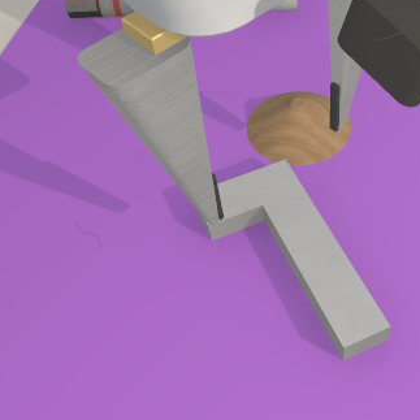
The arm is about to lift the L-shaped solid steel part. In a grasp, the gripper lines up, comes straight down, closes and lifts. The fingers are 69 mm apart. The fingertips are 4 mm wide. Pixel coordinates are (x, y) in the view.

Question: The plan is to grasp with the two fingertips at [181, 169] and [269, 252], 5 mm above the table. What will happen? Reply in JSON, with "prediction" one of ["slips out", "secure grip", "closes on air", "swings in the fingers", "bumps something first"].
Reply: {"prediction": "secure grip"}
